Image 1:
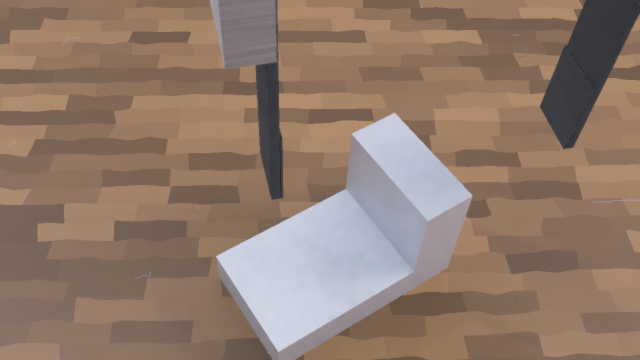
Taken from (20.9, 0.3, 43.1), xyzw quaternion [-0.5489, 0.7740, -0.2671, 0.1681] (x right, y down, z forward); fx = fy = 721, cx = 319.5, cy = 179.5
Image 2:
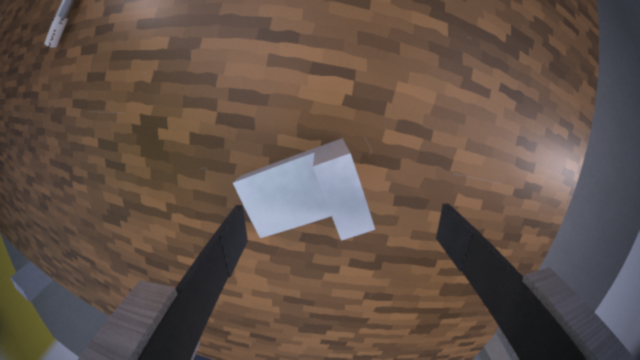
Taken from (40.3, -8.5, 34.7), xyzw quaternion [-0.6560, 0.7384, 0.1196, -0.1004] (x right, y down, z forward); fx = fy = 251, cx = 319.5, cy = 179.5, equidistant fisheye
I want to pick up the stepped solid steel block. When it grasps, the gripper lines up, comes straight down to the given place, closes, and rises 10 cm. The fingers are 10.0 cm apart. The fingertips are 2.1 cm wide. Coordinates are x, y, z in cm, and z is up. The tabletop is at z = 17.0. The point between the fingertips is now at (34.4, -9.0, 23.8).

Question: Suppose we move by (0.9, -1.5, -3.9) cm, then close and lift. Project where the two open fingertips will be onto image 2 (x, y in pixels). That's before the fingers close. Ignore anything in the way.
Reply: (282, 179) and (435, 178)

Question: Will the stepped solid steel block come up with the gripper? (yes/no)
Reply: yes

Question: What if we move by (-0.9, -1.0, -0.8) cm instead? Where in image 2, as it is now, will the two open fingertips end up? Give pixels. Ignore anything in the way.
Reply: (271, 229) and (448, 225)

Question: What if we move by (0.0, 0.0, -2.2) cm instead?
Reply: (255, 206) and (424, 205)

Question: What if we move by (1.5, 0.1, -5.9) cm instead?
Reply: (262, 165) and (403, 165)

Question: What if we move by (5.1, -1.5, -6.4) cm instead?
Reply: (279, 110) and (421, 112)

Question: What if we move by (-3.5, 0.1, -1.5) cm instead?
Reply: (264, 261) and (423, 258)

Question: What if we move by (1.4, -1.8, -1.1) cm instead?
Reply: (279, 186) and (460, 185)
